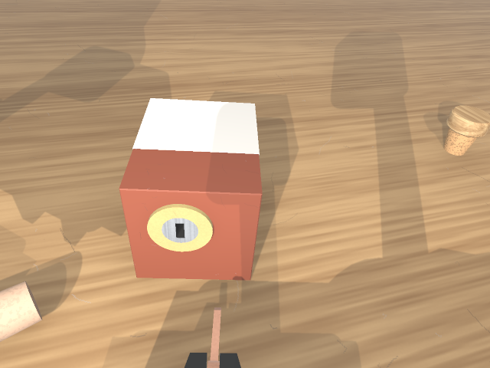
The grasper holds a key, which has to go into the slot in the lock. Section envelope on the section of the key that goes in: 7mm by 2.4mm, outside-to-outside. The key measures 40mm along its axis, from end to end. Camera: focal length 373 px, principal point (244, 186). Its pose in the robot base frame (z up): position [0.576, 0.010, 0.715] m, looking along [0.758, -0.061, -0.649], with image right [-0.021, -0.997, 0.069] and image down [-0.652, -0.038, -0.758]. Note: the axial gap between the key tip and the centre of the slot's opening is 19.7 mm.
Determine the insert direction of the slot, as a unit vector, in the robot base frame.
[1.00, 0.00, 0.00]

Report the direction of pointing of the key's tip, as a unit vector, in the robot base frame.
[0.99, -0.03, -0.12]

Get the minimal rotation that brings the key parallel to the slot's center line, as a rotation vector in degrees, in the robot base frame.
[0, -7, 2]

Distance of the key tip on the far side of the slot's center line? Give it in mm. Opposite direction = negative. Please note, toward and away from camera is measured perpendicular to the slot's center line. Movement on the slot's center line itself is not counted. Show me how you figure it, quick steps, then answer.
Tip at (217, 309), slot at (180, 230)
Gap along the axis ≈ 19.7 mm
Pushed straight in, it lands at (219, 263)
Its miss has a component of 30.2 px away from the camera
Scale that way ≈ 1.74 px/mm
Offset = 30.2 / 1.74 = 17.4 mm
=> 17.4

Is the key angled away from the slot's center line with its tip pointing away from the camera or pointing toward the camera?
Away

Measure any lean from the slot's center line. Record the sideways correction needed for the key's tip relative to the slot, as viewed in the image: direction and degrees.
Left, 2°
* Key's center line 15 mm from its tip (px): (215, 348)
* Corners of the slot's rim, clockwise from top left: (175, 223), (184, 223), (184, 238), (176, 237)
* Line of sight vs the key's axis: 52°
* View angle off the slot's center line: 48°
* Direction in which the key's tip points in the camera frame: [0.00, -0.55, 0.83]
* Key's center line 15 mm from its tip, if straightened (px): (216, 351)
